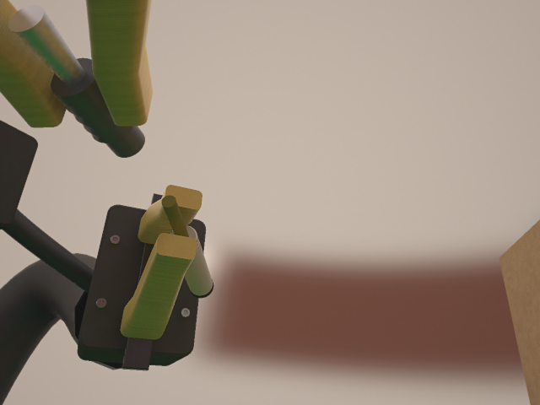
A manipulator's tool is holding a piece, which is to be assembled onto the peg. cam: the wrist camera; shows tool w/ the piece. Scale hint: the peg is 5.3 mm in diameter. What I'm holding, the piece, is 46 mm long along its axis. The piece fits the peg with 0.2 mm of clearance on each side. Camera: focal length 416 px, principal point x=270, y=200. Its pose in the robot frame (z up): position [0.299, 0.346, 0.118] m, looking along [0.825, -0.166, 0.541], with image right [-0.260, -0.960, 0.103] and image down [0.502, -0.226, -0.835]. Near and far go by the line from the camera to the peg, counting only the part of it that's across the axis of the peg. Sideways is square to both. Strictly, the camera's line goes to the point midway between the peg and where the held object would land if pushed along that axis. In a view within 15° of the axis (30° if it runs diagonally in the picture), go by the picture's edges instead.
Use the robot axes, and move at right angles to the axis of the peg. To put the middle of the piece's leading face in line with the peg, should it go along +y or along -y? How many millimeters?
6 mm -y

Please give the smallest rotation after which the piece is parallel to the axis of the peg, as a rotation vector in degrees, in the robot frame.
[2, 7, 9]

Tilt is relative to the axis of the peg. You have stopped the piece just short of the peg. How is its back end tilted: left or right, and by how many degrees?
Left, 11.1°

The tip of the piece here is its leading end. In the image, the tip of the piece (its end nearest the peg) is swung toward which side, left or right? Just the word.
right

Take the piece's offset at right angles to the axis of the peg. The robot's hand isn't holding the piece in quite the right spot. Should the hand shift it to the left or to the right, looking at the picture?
It should shift it to the right.

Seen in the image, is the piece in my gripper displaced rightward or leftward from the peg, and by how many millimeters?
Leftward, 5 mm

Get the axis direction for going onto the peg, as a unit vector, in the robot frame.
[0.96, -0.27, -0.01]

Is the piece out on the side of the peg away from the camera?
Yes

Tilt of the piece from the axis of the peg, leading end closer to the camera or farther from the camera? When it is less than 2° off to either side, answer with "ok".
ok

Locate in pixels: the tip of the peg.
x=168, y=201

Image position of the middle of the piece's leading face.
x=129, y=143

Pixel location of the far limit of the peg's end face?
x=166, y=195

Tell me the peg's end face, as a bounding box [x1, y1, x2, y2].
[161, 195, 175, 207]

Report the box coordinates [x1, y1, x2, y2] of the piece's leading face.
[113, 129, 145, 158]

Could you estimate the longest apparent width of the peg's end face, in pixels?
15

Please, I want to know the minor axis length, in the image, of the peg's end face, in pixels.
12

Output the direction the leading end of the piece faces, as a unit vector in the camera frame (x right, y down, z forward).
[0.17, 0.45, 0.88]

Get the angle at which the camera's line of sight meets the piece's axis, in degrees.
44.7

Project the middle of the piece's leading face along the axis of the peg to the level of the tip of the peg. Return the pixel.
x=152, y=196
